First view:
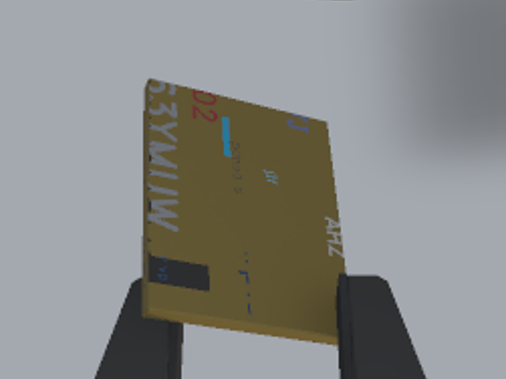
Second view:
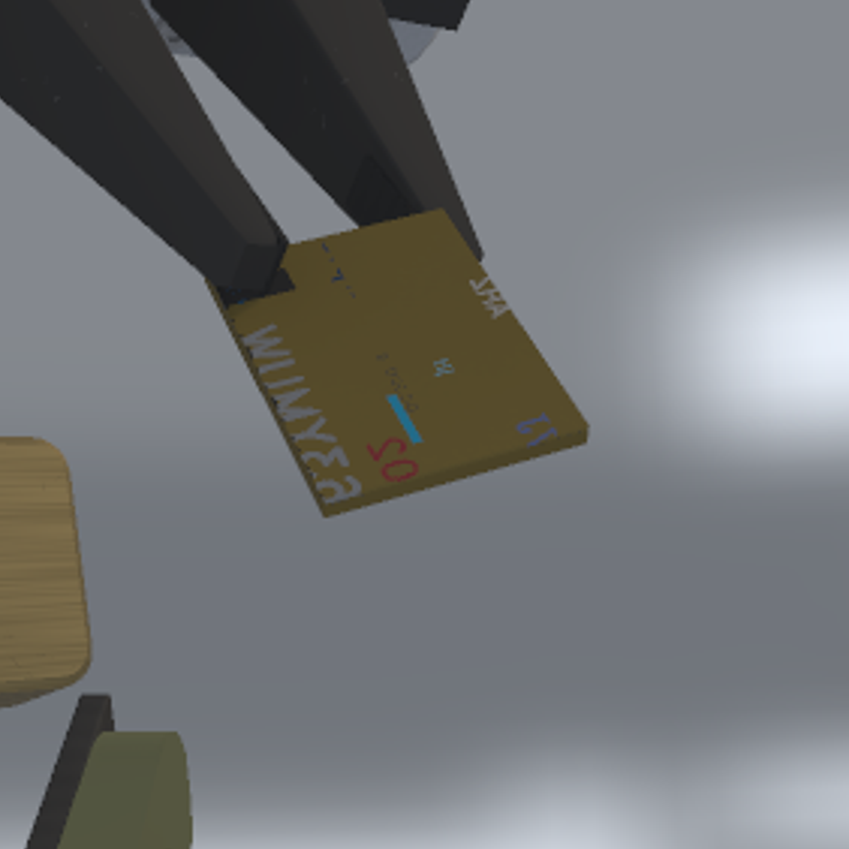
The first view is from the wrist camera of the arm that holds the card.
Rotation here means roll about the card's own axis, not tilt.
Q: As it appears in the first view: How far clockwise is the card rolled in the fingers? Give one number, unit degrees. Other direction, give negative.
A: 23

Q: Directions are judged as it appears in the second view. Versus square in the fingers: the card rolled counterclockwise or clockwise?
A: counterclockwise

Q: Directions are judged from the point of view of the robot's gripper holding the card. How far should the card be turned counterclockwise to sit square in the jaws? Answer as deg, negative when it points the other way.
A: 23

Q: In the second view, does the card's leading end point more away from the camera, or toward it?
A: toward

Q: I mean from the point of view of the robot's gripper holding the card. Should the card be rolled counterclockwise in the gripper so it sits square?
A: yes
